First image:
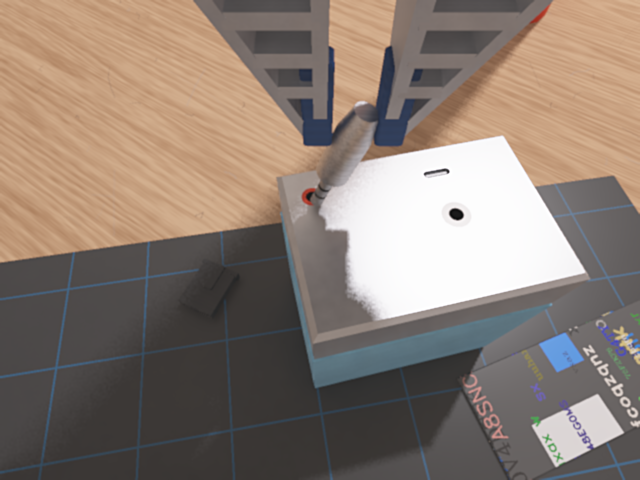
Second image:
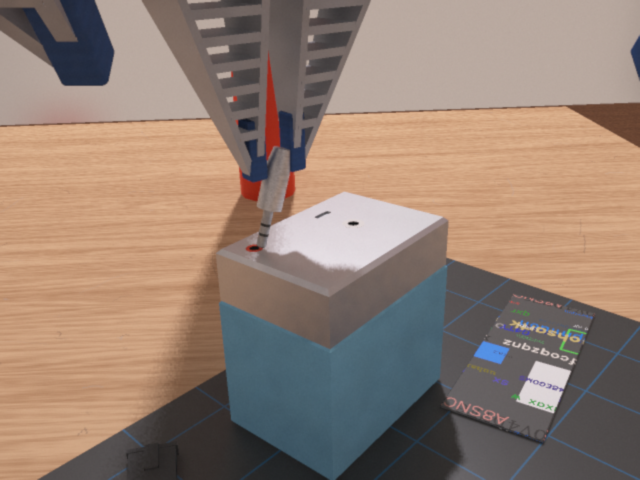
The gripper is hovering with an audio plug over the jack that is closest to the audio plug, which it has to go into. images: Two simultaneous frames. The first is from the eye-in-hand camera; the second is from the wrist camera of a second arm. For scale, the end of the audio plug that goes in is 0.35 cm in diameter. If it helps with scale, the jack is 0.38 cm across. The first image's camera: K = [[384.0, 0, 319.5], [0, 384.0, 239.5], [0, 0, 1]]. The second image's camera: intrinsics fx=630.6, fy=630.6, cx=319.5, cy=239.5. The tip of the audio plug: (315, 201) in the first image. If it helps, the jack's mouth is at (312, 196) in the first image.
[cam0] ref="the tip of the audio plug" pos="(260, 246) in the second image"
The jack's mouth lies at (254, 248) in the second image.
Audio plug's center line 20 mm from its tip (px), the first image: (340, 157)
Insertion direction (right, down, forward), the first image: [0.00, 0.47, 0.88]
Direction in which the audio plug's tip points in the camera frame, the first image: [-0.31, 0.44, 0.84]
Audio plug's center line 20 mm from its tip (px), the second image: (272, 191)
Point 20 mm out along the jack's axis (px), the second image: (250, 194)
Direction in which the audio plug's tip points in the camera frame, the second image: [-0.22, 0.95, 0.24]
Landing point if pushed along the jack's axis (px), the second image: (261, 249)
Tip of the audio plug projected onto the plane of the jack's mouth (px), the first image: (315, 204)
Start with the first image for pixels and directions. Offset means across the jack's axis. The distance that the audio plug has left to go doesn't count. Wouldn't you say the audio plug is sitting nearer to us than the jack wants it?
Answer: Yes
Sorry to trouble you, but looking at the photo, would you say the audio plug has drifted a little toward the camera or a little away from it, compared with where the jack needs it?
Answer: toward
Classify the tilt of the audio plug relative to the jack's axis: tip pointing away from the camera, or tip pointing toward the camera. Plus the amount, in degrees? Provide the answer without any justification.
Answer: 1° away
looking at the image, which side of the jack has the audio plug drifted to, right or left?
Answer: right
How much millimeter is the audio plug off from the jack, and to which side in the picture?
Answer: 1 mm to the right
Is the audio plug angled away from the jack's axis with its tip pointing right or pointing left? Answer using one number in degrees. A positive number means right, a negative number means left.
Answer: -18
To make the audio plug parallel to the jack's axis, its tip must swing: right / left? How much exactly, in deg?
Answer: 18° right
